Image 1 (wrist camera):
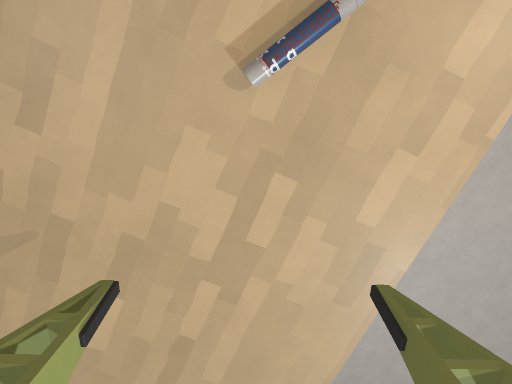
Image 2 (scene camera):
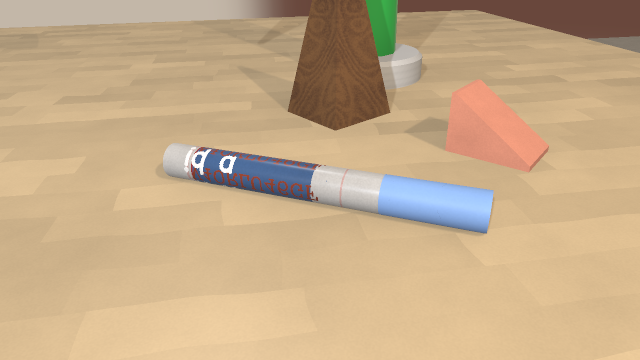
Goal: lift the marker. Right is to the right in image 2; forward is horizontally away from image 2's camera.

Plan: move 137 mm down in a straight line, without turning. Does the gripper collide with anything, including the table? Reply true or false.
false
